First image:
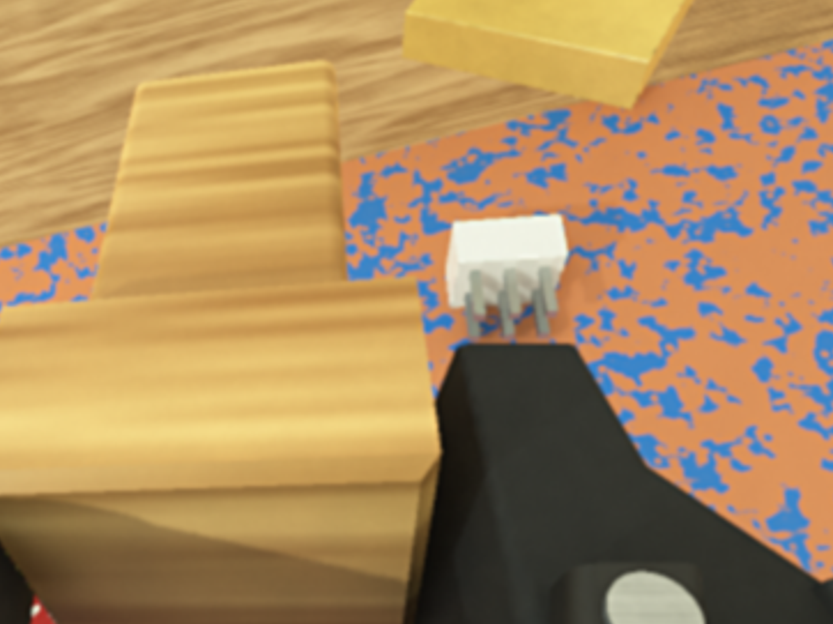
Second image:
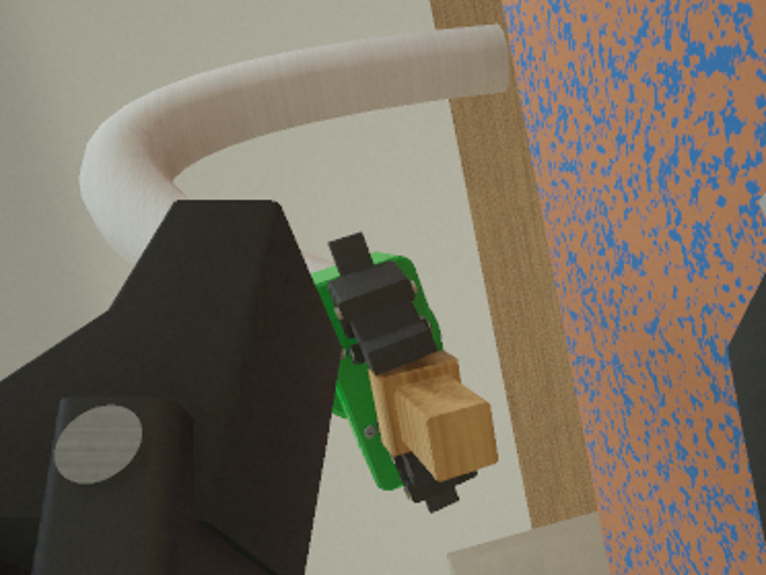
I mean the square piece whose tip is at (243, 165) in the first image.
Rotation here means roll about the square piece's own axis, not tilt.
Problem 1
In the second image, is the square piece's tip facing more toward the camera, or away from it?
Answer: Toward
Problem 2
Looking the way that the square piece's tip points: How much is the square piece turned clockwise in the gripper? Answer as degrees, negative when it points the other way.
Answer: -9
